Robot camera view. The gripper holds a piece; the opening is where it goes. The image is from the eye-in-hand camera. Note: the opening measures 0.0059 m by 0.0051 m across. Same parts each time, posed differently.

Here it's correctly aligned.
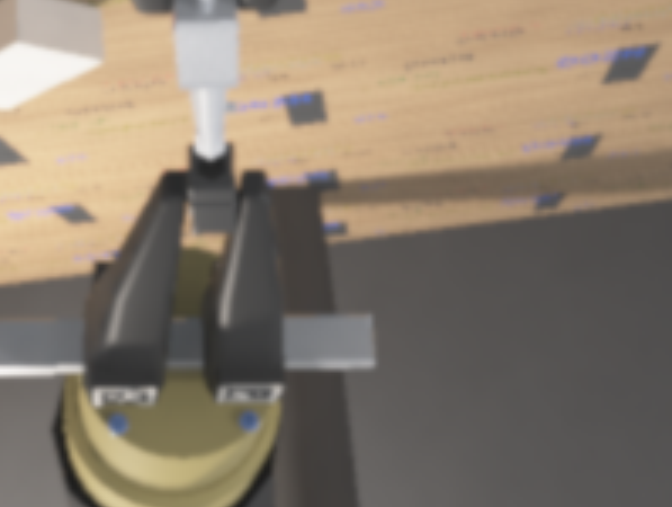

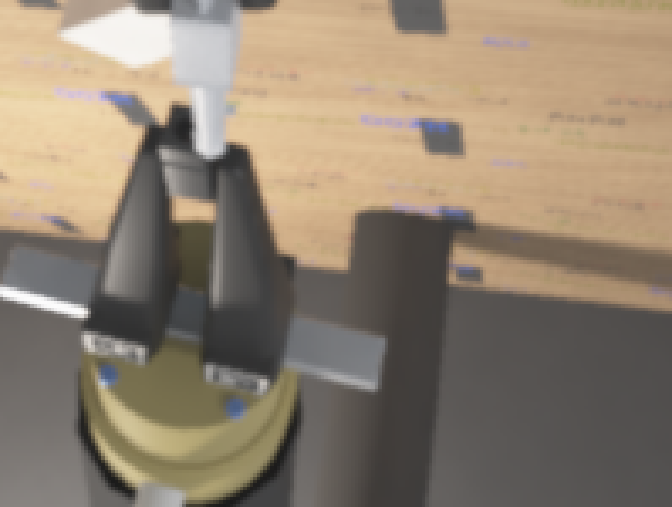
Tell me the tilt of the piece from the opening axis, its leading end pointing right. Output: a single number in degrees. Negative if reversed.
-3
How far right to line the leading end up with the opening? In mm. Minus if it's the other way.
-3.5
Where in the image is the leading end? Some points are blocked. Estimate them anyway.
(210, 145)
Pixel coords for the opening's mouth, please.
(187, 127)

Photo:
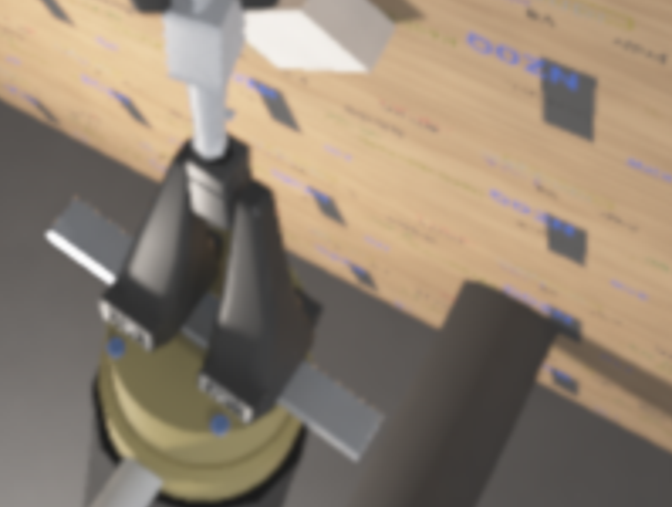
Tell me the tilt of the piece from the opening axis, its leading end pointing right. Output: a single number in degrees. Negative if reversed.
-2
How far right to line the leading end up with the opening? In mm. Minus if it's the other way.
1.3
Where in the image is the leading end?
(210, 145)
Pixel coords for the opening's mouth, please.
(218, 152)

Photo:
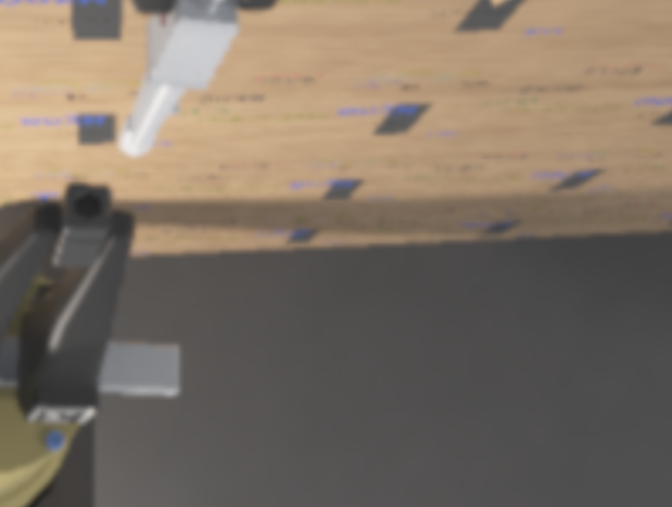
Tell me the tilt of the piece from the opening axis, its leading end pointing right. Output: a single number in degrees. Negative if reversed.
-2
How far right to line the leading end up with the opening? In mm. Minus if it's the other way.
-3.7
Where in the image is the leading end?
(133, 143)
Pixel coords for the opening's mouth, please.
(88, 205)

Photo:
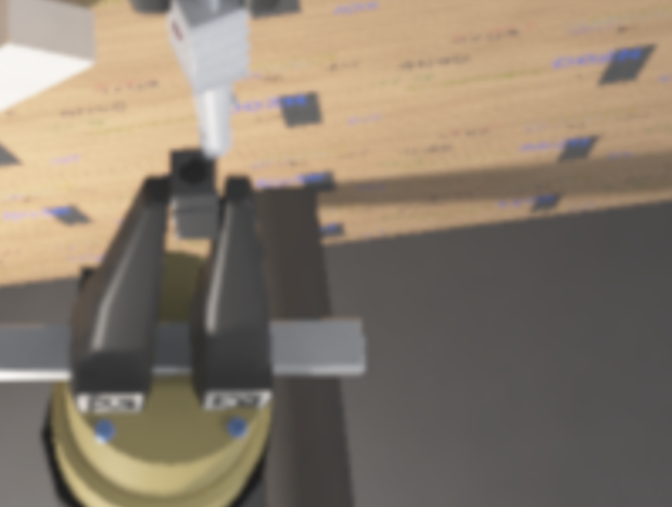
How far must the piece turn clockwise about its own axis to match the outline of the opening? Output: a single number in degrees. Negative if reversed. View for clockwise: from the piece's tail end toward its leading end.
21
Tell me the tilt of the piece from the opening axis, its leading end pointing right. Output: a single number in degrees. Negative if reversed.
1
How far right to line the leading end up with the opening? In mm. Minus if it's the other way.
-4.1
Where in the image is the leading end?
(215, 146)
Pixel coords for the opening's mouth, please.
(193, 170)

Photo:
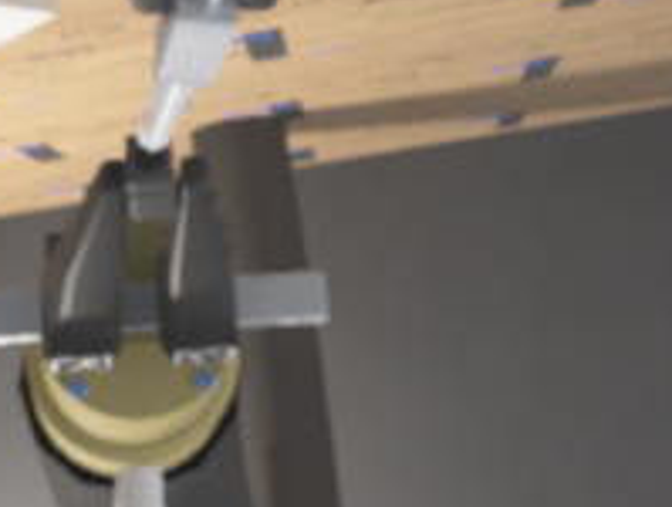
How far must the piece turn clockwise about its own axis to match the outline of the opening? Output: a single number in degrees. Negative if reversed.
-5
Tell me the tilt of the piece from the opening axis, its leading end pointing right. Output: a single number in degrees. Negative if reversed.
-12
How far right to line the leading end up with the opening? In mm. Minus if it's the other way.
-1.2
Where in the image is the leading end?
(152, 137)
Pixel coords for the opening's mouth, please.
(148, 157)

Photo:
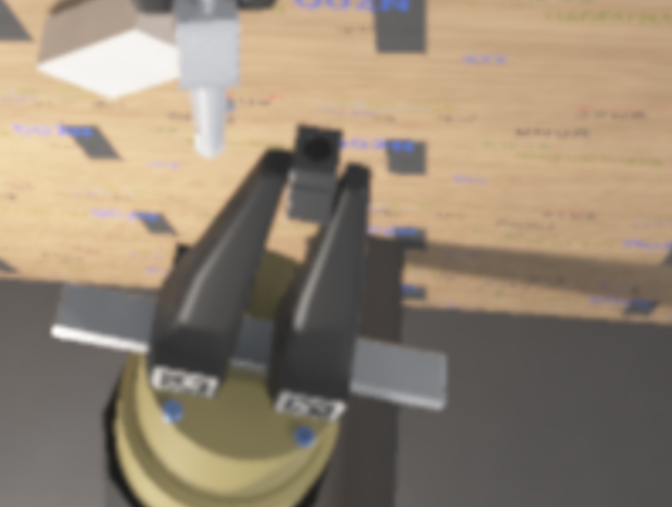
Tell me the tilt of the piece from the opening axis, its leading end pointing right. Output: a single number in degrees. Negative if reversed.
0
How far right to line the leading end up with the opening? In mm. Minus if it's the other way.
18.9
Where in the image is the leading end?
(210, 145)
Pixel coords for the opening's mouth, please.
(317, 148)

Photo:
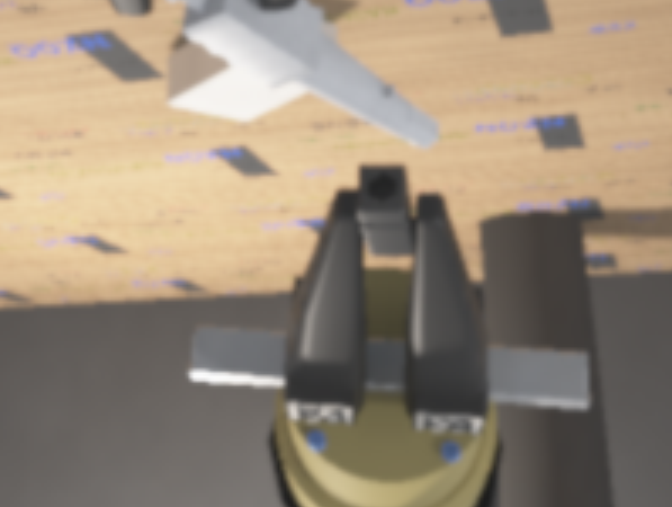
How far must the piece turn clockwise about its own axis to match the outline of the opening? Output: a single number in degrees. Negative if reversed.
0
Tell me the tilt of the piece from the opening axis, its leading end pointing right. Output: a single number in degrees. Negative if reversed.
32
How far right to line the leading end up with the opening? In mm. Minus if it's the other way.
-9.3
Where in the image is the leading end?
(428, 135)
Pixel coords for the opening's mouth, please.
(381, 186)
